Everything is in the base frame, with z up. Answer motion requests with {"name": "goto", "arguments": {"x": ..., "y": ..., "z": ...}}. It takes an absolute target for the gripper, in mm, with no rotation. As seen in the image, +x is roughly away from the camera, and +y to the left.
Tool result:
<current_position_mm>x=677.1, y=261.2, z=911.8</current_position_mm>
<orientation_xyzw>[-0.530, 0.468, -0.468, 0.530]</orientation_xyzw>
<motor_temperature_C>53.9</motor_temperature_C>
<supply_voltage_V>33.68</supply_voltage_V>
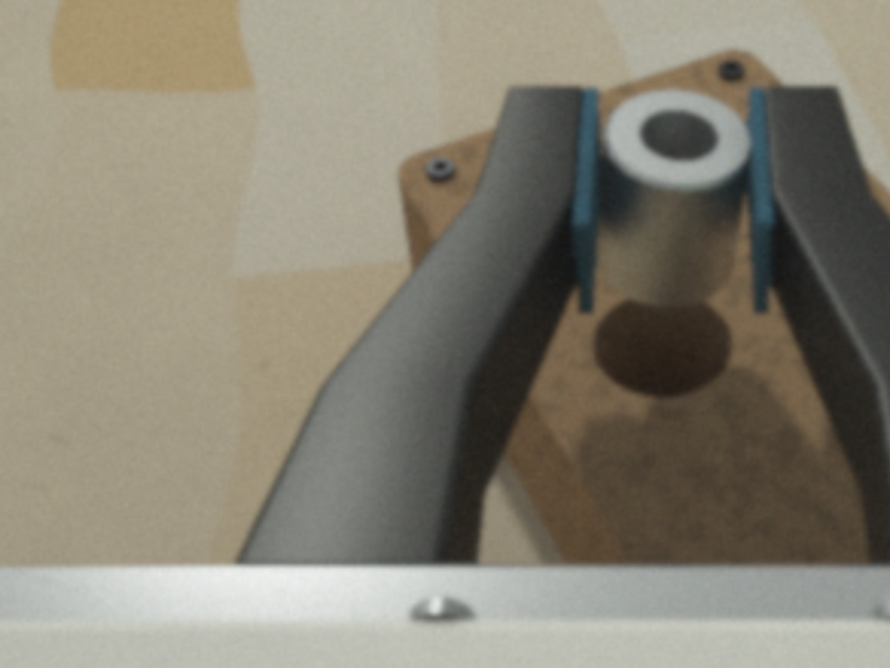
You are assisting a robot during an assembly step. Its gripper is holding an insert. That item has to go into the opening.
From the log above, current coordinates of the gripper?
x=677.1, y=261.2, z=911.8
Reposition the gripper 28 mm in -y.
{"name": "goto", "arguments": {"x": 677.1, "y": 233.2, "z": 911.8}}
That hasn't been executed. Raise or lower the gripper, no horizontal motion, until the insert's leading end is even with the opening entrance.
{"name": "goto", "arguments": {"x": 677.1, "y": 261.2, "z": 898.2}}
